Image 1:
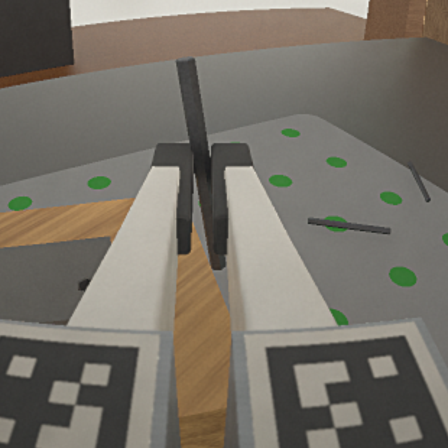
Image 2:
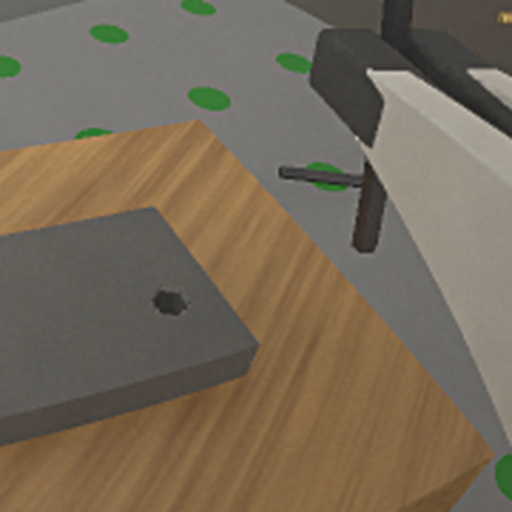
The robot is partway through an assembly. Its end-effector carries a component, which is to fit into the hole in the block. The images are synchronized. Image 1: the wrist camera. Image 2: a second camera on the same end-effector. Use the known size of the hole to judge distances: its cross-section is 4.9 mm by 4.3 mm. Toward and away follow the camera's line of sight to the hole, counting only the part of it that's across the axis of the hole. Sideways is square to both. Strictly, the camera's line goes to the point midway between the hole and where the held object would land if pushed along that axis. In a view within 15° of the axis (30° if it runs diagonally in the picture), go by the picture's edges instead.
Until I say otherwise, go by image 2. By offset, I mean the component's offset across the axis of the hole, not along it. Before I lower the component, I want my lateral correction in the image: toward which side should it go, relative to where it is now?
The left.

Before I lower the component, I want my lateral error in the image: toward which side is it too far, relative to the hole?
The right.

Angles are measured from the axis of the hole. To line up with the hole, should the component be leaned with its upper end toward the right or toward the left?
Its upper end should be leaned toward the right.

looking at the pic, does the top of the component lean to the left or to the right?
left

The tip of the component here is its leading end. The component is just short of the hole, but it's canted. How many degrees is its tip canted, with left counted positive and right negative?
-11°

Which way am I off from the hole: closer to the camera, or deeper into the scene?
Deeper into the scene.
